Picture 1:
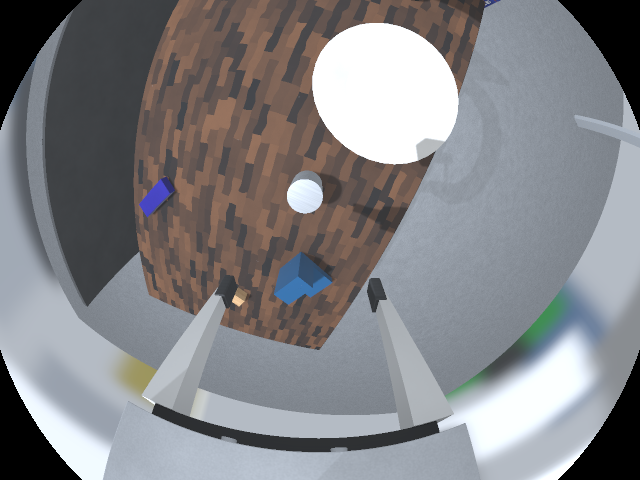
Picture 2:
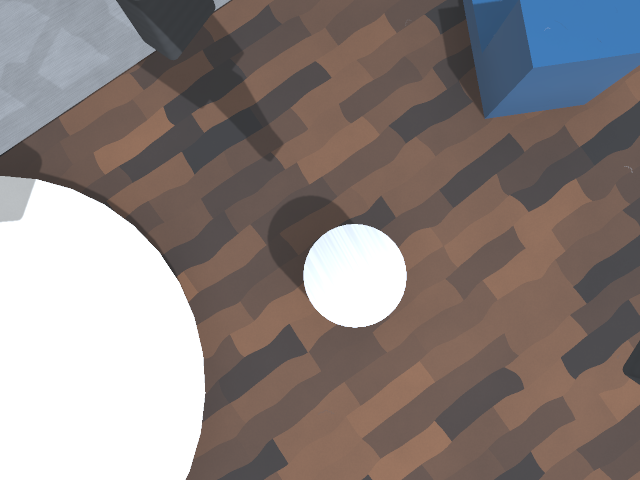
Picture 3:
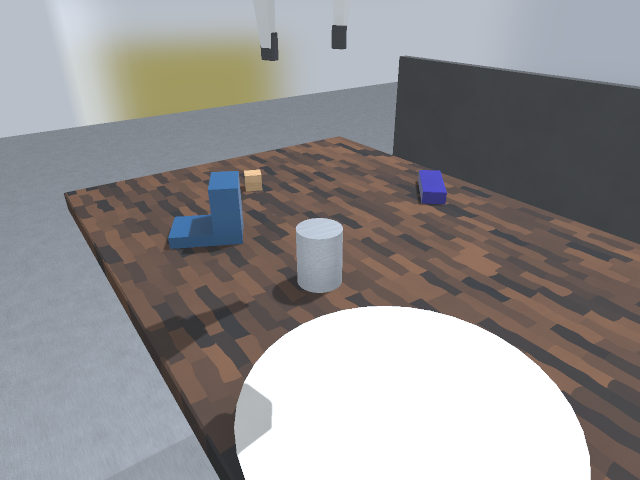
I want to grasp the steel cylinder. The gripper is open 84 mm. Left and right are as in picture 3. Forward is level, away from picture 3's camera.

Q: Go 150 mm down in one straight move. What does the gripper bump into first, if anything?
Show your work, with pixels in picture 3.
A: Path of the gripper's tip: (307, 53) to (310, 222)
Height above the table: 217 mm to 67 mm
Nothing is in the way.
Answer: Nothing
